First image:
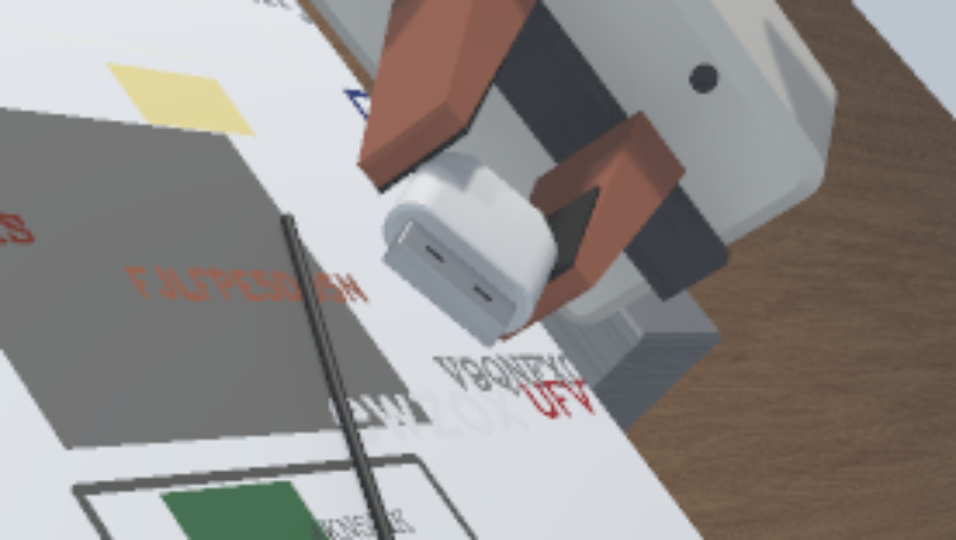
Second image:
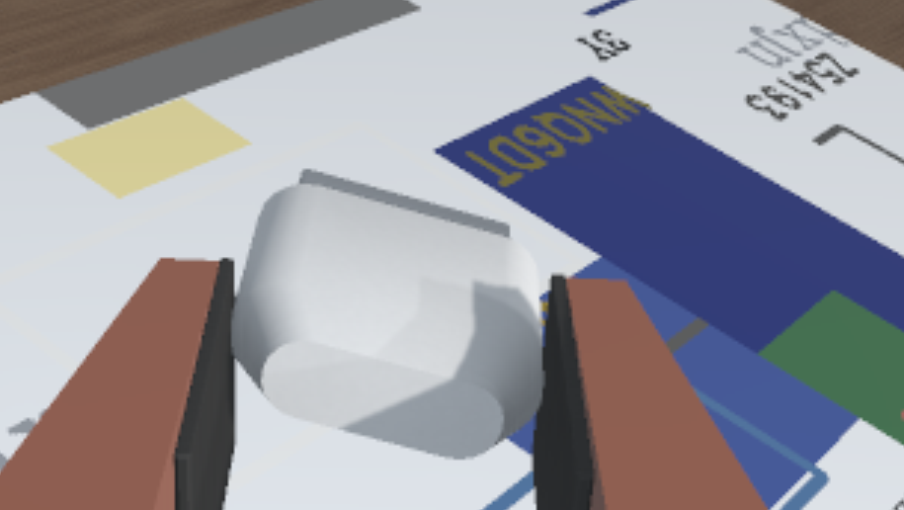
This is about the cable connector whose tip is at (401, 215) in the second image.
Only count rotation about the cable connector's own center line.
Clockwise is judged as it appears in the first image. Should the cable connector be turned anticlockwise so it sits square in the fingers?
No
